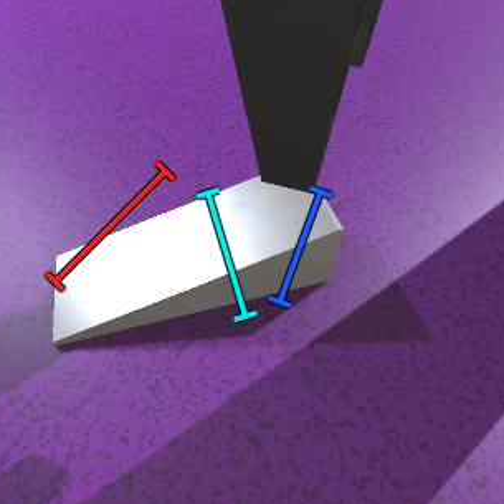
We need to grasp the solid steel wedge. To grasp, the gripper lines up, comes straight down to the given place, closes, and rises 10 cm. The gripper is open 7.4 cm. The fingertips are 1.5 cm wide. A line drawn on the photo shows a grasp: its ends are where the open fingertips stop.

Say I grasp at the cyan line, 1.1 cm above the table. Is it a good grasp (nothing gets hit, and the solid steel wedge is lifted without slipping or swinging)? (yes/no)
yes
